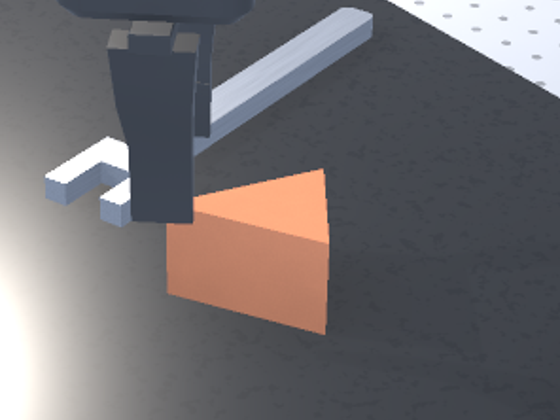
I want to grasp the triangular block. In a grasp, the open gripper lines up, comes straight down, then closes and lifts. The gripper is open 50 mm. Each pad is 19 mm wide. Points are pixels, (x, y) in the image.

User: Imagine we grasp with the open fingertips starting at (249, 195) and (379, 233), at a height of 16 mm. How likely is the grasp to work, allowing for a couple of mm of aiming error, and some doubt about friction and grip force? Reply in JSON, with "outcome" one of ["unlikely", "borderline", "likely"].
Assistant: {"outcome": "borderline"}
